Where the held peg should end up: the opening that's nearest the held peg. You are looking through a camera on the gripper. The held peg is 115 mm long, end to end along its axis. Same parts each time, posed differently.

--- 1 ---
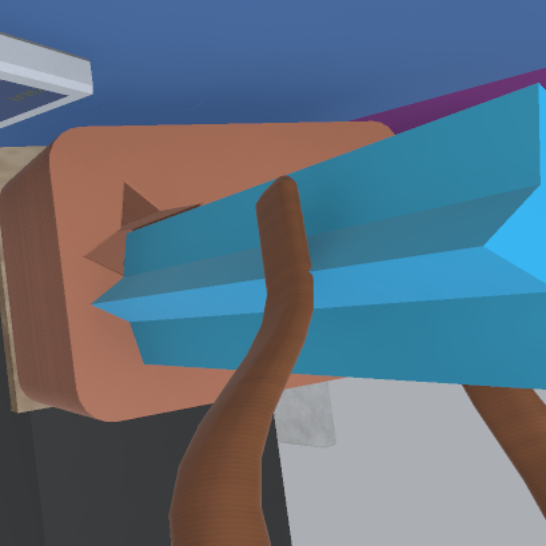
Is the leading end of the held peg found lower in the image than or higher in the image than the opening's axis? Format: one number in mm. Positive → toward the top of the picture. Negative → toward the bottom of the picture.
-11.9
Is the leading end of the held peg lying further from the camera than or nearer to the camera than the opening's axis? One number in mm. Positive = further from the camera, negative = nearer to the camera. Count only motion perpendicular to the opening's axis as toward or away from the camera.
-3.2
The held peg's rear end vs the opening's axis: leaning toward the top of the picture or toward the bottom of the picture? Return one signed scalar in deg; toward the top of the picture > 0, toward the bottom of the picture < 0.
0
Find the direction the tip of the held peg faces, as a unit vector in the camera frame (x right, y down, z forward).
[-0.38, 0.10, 0.92]

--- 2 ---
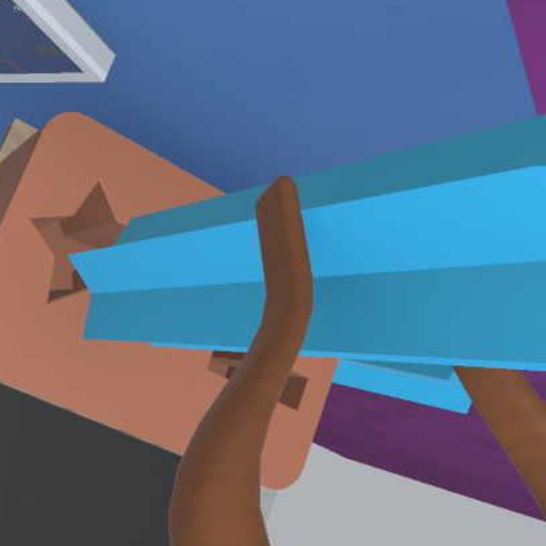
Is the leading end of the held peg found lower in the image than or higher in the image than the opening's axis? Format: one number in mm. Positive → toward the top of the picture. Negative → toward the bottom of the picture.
-11.0
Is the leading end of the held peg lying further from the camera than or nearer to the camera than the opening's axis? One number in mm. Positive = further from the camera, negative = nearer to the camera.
1.0
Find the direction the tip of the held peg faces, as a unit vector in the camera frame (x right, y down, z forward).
[-0.48, 0.07, 0.87]

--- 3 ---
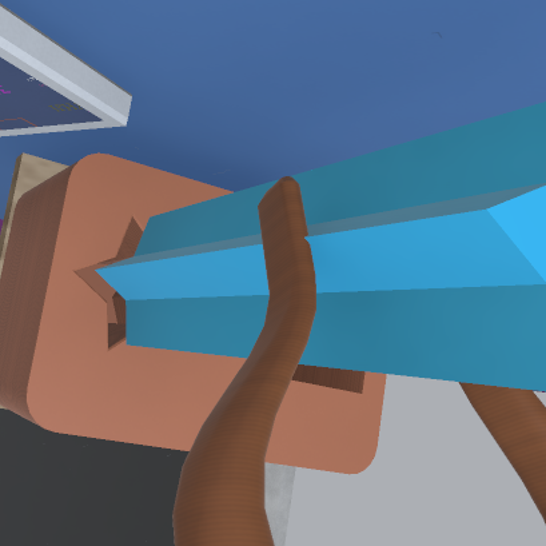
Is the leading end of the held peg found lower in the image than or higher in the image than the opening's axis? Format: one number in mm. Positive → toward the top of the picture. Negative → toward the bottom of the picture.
0.0
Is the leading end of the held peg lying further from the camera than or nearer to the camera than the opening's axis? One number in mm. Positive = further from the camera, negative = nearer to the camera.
0.0
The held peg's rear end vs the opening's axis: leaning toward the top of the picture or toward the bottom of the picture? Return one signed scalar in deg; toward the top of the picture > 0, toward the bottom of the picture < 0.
0
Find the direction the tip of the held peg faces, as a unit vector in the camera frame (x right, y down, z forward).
[-0.38, 0.06, 0.92]

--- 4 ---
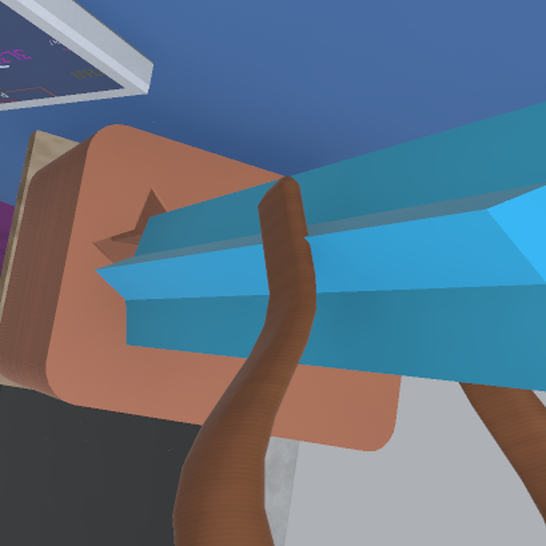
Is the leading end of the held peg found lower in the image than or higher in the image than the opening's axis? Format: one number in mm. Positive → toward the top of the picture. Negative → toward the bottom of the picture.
-6.8
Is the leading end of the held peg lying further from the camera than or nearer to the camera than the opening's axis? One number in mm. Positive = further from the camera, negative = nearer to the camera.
-4.7
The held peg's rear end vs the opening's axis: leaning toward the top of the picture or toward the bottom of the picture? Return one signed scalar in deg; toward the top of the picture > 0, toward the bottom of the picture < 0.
0
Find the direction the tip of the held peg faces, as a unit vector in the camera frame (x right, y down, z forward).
[-0.38, 0.06, 0.92]
